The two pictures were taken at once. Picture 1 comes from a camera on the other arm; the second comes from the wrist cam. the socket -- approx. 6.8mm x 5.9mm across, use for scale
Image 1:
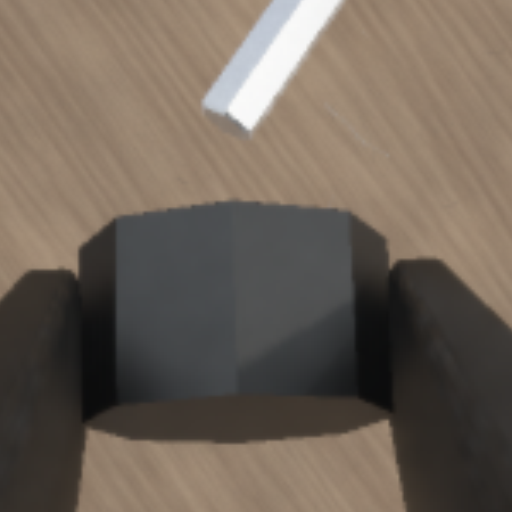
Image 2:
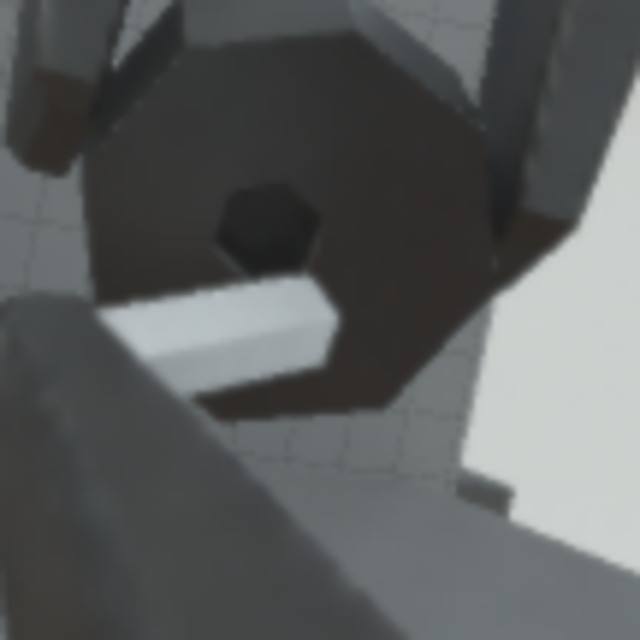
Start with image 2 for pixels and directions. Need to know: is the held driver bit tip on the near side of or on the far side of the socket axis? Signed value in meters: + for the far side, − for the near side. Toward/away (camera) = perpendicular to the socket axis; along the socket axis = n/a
+0.002
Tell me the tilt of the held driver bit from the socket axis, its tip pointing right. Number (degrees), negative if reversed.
+30.2
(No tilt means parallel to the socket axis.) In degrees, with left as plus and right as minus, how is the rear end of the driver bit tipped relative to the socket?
+30.2°
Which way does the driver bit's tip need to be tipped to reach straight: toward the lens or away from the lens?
Toward the lens, by 17.9°.
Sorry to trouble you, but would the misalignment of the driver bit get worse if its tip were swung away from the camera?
Yes
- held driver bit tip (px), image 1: [224, 123]
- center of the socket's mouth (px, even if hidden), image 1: [244, 244]
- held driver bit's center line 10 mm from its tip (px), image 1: [282, 39]
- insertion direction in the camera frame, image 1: [0.03, 0.95, -0.30]
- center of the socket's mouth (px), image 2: [268, 234]
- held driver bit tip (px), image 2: [296, 321]
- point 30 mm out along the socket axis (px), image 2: [296, 399]
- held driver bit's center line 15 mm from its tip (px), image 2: [164, 349]
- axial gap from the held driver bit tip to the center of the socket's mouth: 0.012 m
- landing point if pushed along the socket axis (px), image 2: [285, 260]
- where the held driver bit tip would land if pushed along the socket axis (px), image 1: [227, 248]
